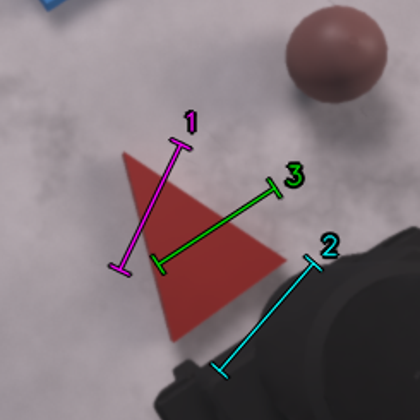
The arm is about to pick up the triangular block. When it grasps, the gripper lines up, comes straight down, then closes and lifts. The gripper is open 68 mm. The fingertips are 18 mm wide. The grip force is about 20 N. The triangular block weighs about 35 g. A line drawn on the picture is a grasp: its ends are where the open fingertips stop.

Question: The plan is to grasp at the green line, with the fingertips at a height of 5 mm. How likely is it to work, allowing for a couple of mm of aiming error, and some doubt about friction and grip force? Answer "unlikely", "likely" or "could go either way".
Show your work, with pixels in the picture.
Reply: Open fingertips: (158, 264) and (274, 188)
Way in: a finger hits the triangular block at (167, 282).
Answer: unlikely
